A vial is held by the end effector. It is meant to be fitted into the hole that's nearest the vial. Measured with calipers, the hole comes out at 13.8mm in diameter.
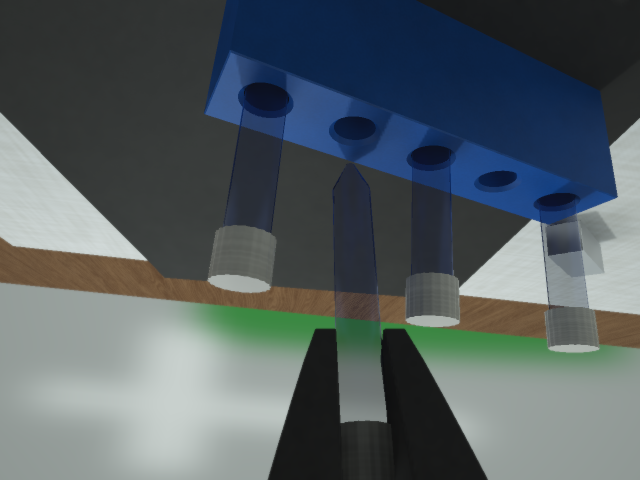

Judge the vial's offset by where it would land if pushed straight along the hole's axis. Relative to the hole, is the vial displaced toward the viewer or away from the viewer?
Away from the viewer
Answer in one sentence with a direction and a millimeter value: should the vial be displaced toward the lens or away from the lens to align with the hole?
It should be displaced 18.8 mm toward the lens.
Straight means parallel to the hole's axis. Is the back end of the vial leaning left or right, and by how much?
Right, 4.7°
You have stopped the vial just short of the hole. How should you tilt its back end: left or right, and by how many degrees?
Left, 4.7°
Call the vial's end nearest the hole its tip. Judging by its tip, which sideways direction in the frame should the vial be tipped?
Right
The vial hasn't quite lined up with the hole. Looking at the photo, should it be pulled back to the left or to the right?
It should be pulled back to the right.
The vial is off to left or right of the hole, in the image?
Left
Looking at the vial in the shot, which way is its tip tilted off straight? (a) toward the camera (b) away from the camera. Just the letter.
b
